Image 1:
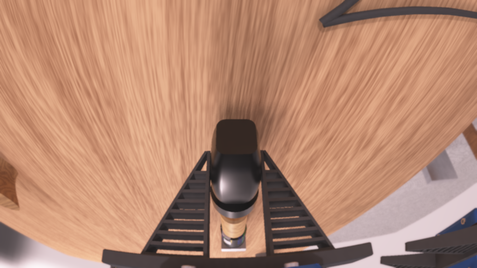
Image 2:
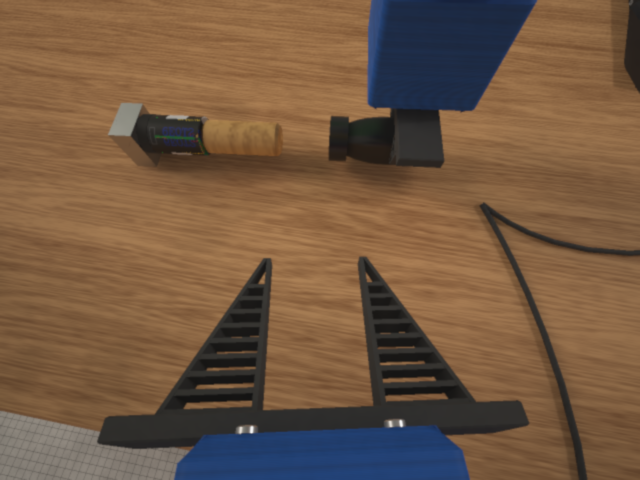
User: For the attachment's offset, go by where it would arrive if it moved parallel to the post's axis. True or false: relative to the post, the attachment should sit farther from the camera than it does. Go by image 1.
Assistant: True
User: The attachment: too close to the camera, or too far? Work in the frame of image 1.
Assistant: Too close
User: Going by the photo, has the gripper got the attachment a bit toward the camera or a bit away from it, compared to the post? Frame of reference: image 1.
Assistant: A bit toward the camera, 3.4 mm.
